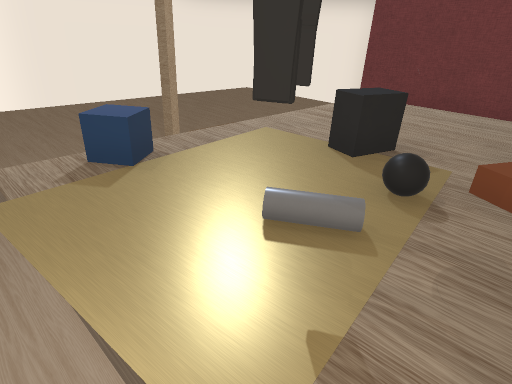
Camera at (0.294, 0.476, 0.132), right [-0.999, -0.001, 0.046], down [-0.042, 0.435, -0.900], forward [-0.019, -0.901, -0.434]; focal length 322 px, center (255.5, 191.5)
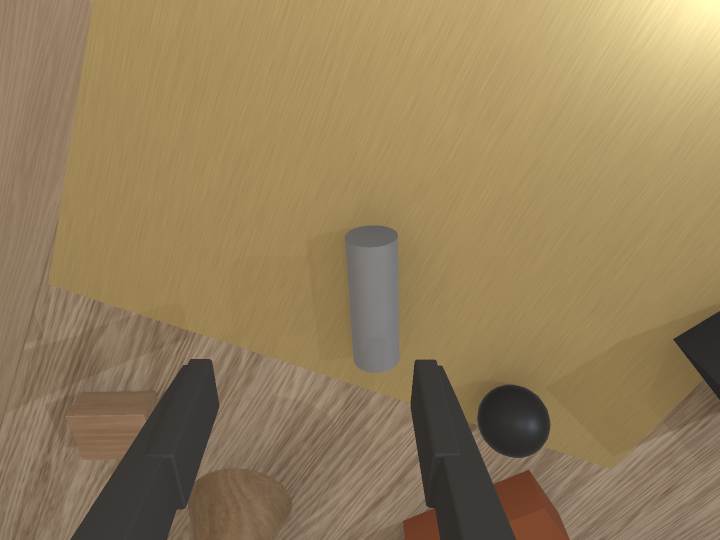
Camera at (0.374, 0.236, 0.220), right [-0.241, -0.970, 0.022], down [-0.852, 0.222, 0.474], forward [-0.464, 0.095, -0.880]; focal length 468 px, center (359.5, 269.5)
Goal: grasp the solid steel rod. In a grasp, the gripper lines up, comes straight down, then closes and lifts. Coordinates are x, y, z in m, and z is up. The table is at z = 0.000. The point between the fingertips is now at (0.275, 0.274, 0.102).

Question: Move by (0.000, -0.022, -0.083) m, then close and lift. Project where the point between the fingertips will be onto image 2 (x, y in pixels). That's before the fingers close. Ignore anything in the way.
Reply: (370, 255)

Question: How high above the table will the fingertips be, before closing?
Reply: 0.020 m

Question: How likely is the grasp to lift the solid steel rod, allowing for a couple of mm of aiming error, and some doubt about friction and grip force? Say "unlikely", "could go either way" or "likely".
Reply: unlikely

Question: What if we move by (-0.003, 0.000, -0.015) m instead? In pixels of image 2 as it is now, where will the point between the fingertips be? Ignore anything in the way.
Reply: (319, 359)

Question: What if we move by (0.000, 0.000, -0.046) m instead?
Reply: (321, 307)

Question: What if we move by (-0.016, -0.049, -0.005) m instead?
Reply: (465, 378)
